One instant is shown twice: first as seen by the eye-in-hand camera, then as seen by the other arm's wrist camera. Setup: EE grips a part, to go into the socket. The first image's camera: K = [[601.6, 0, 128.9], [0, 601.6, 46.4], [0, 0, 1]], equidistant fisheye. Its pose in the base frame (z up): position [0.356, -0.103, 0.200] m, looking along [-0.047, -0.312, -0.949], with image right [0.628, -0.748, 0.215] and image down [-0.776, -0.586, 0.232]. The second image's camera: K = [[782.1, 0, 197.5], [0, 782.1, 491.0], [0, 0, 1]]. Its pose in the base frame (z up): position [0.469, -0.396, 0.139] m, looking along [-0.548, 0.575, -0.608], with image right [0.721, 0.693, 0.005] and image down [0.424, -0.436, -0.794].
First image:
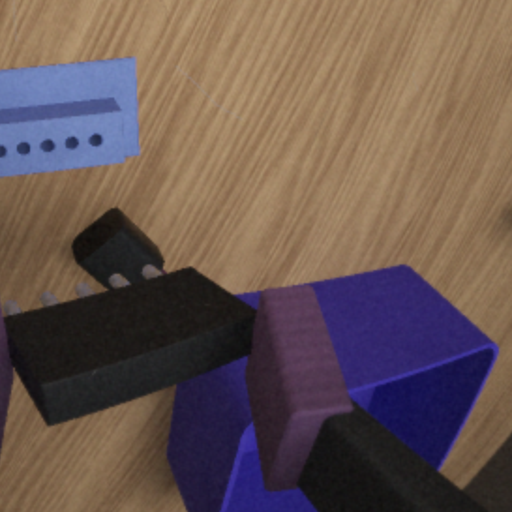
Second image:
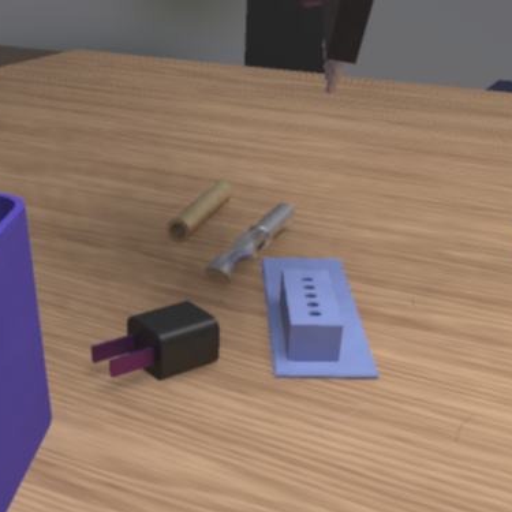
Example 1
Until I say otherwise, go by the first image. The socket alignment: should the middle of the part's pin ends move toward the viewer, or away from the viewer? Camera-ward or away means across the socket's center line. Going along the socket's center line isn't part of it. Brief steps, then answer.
The first image: leading end at (81, 289), socket at (47, 146)
The second image: leading end at (328, 68), socket at (310, 295)
Let g be the gap along the axis, d the offset away from the first image's camera, and s the offset to the right in the first image
s ≈ -0.2 mm
In the first image it looks 31.7 mm out along the axis: 0.4 g + 0.92 d = 31.7
In the second image it looks 70.7 mm out along the axis: 0.92 g - 0.1 d - 0.38 s = 70.7
Solving: g = 76.9 mm, d = 1.0 mm
Answer: toward

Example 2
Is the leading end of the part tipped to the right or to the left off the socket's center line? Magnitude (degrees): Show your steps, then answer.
Leading end at (81, 289)
30 mm back along its center line: (148, 357)
If it were straight, that would be at (108, 386)
The difference has a component of 45.9 px to the right
At about 5.78 px/mm, that's 45.9 / 5.78 = 7.9 mm
Its back end leans asin(7.9 / 30) = 15° that way, so its leading end points to the left
Answer: left, 15°

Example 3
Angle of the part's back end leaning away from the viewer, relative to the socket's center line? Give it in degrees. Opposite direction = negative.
-7
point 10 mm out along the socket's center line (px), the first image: (50, 158)
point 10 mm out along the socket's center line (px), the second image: (313, 269)
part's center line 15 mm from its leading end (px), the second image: (341, 17)
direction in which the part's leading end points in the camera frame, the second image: [-0.14, 0.61, 0.78]
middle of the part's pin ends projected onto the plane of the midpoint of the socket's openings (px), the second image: (307, 295)
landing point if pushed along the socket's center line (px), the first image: (48, 150)
